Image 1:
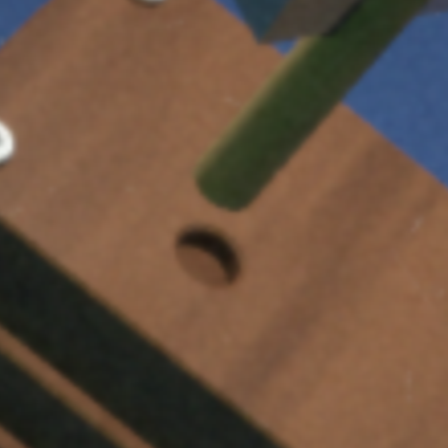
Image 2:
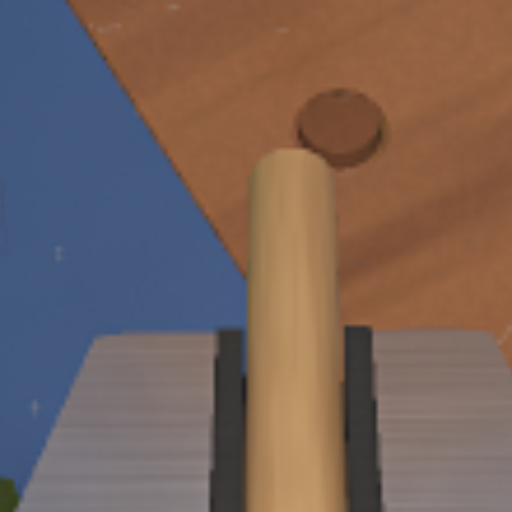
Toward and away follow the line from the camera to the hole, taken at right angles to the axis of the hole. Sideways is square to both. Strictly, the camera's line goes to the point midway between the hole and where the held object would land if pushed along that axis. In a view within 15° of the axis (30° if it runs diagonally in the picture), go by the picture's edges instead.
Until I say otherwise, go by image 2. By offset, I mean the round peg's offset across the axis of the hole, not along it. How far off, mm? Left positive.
3.6 mm
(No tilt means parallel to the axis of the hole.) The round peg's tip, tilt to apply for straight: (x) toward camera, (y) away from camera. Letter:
y
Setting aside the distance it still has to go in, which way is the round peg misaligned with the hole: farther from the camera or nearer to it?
Nearer
